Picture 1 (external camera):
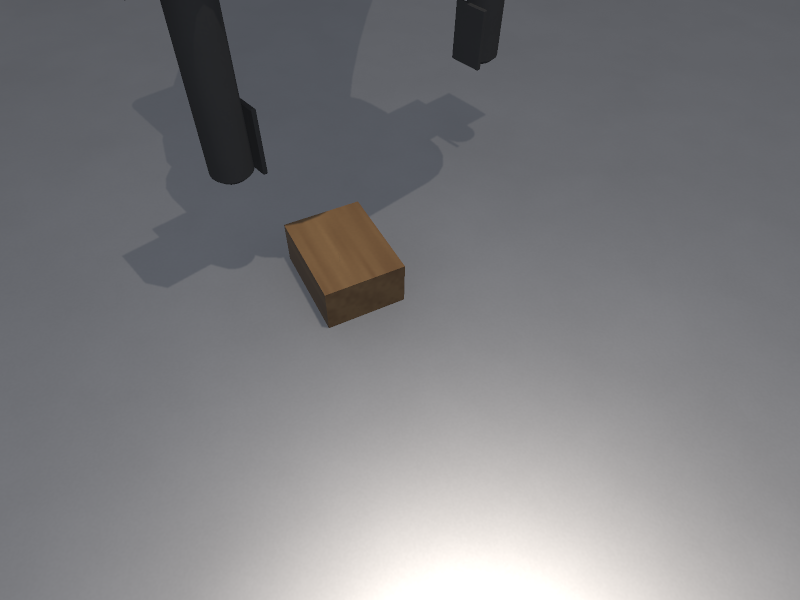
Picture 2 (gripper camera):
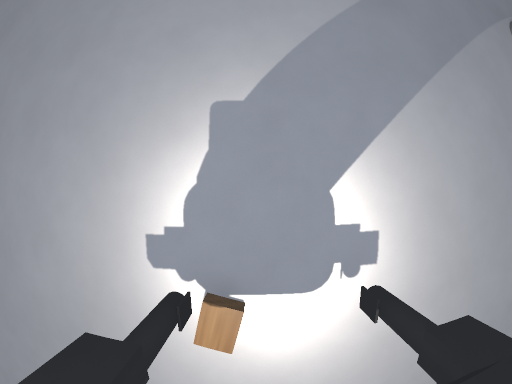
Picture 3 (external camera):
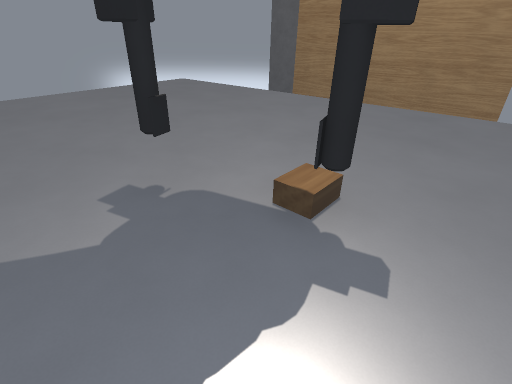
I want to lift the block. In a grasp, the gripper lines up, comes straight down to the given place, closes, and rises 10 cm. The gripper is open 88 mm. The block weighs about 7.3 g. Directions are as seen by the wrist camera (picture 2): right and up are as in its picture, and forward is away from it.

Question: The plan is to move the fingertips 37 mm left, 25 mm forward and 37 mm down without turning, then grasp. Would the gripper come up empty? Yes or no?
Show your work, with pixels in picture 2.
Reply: Open fingertips: [152, 330] and [284, 336]
Their height above the table: 8 mm
Way in: clear.
The fingers overlap it by 7 mm from their tips.
Width at the pads: 28 mm
Once gripped, the pads press on it about 5° from head-on.
Weight: about 7.3 g
Center of mass: [219, 323], 10 mm horizontally from the middle of where it's gripped
The pads can hold that.
Answer: No

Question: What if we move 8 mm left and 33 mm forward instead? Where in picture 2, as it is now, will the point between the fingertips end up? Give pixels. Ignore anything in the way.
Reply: [261, 281]

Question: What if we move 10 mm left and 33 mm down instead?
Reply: [258, 354]

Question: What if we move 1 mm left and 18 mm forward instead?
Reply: [273, 290]

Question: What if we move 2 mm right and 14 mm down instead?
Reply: [280, 326]
